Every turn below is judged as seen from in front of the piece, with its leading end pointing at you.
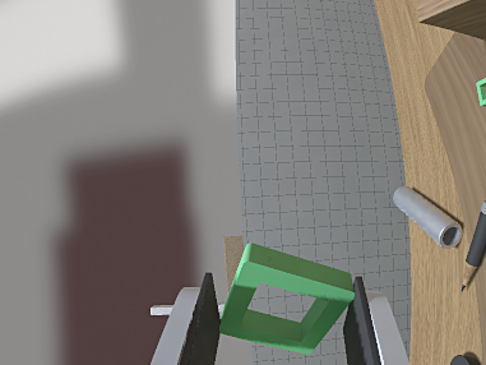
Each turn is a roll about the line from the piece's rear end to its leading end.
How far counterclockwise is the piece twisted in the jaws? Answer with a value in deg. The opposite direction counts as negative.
20
